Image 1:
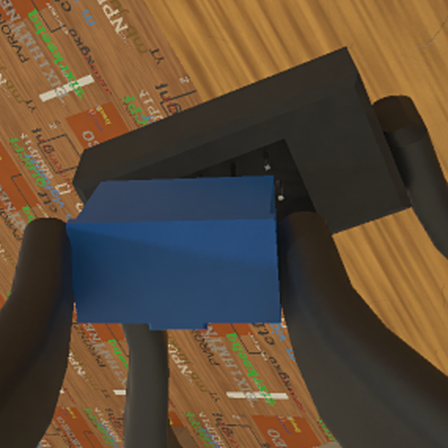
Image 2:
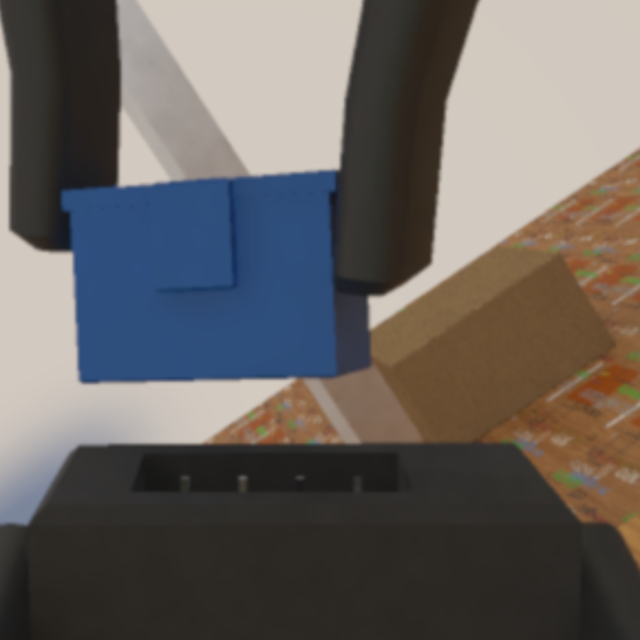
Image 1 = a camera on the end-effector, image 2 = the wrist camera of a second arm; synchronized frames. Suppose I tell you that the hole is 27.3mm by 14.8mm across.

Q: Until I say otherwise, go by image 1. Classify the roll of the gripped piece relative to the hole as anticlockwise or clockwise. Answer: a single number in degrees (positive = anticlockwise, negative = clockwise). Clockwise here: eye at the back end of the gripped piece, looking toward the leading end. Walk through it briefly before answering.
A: Across its leading end, its midline runs from [106, 223] to [276, 219]
Matched to the hole, that would run from [113, 248] to [270, 193]
So it's rolled about 18° clockwise
Final answer: -18
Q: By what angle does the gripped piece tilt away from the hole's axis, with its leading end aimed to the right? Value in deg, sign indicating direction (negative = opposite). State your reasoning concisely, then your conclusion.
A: Leading end at [189, 221]
10 mm back along its center line: [181, 246]
If it were straight, that would be at [187, 253]
The difference has a component of 6.3 px to the left
At about 6.82 px/mm, that's 6.3 / 6.82 = 0.9 mm
Its back end leans asin(0.9 / 10) = 5° that way, so its leading end points to the right
Final answer: 5
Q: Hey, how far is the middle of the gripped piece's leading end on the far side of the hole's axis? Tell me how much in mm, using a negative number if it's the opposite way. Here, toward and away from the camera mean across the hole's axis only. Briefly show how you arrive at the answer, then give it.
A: Image 1: leading end at [189, 221], hole at [224, 205]
Image 2: leading end at [227, 376], hole at [271, 471]
Let g be the gap along the axis, d the offset away from image 1's camera, and s the offset to the right in image 1
s ≈ -5.5 mm
In image 1 it looks 2.6 mm out along the axis: 0.45 g + 0.89 d + 0.04 s = 2.6
In image 2 it looks 9.8 mm out along the axis: 0.96 g - 0.25 d - 0.11 s = 9.8
Solving: g = 9.2 mm, d = -1.5 mm
Final answer: -1.5
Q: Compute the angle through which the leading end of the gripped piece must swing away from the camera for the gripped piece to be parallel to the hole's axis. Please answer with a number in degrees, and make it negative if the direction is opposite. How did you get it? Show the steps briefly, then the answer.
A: If it were straight, the gripped piece would be seen about 28° from end-on
It's seen about 22° from end-on
Its back end leans 28 - 22 = 6° nearer to the camera, so its leading end points further from the camera
Final answer: -6
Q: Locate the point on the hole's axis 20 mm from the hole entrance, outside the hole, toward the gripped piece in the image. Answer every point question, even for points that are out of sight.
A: [224, 266]
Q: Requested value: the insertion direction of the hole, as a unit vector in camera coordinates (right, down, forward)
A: [0.10, -0.34, 0.94]
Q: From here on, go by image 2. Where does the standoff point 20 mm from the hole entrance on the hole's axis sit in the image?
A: [270, 275]
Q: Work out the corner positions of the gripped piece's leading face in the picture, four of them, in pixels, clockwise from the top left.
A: [78, 384], [136, 374], [371, 368], [336, 378]
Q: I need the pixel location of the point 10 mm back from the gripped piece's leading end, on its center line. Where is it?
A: [223, 279]
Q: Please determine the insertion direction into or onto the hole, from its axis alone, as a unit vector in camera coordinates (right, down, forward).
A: [0.01, 0.99, 0.16]
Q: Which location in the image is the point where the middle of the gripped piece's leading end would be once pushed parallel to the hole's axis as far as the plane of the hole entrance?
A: [228, 462]
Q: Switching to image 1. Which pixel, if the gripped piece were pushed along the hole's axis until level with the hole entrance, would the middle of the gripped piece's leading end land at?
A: [191, 196]
